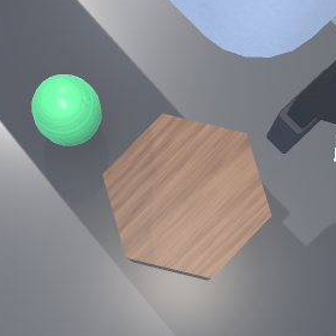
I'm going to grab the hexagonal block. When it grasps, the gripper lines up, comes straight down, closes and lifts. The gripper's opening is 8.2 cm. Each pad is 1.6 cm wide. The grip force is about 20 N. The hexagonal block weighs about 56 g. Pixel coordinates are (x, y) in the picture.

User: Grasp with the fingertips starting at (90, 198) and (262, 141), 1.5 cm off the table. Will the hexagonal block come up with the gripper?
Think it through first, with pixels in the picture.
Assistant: Way in: clear.
The fingers overlap it by 1.2 cm from their tips.
Width at the pads: 6.3 cm
Once gripped, the pads press on it head-on.
Weight: about 56 g
Center of mass: (186, 201), 1.5 cm horizontally from the middle of where it's gripped
The pads can hold that.
Answer: Yes
